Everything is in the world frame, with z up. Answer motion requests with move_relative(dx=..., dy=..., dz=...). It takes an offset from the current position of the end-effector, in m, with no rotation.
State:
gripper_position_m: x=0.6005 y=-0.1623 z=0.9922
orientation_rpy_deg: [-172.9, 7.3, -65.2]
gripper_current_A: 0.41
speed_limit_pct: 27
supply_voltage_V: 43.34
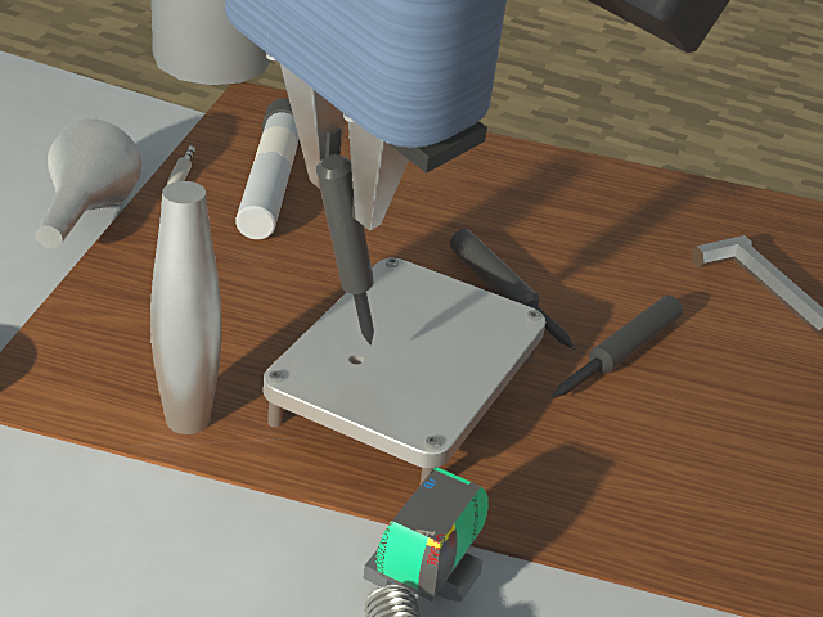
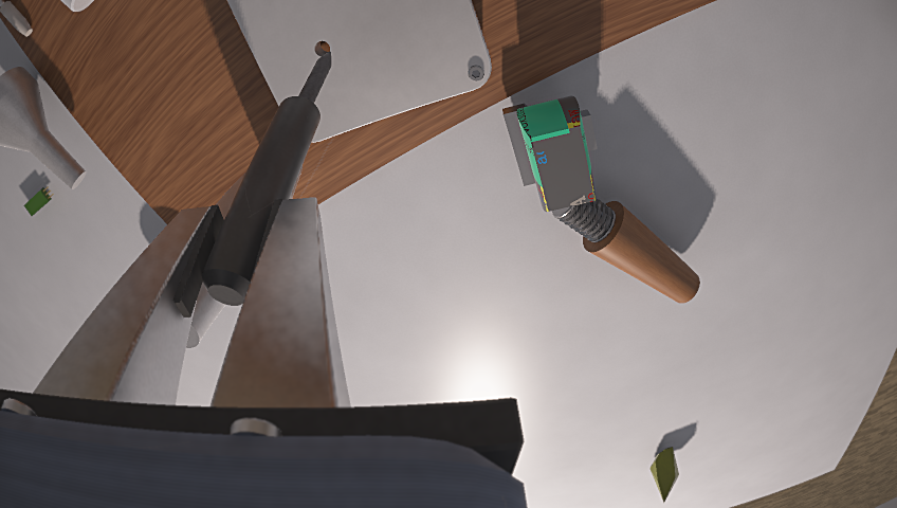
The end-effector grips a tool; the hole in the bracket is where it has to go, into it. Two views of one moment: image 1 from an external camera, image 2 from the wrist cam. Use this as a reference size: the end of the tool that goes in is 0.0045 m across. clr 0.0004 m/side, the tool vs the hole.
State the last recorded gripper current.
0.41 A
